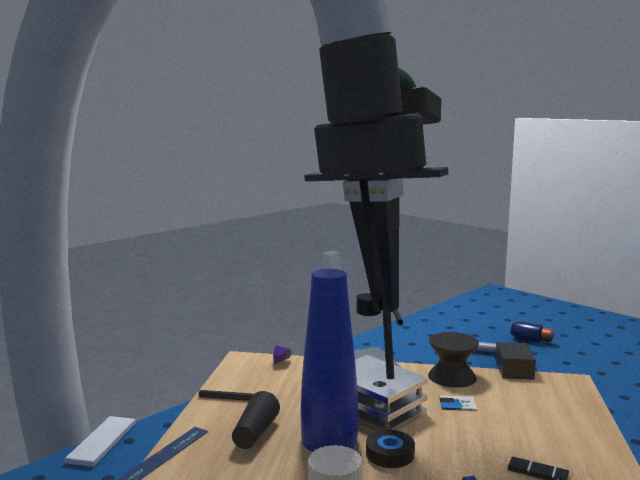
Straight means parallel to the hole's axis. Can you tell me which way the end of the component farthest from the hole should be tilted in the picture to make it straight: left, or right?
Right
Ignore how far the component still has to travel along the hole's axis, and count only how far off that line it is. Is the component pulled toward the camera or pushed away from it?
pulled
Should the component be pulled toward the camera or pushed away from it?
pushed
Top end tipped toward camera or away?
away
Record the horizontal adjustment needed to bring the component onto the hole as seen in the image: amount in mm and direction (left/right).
9.3 mm left
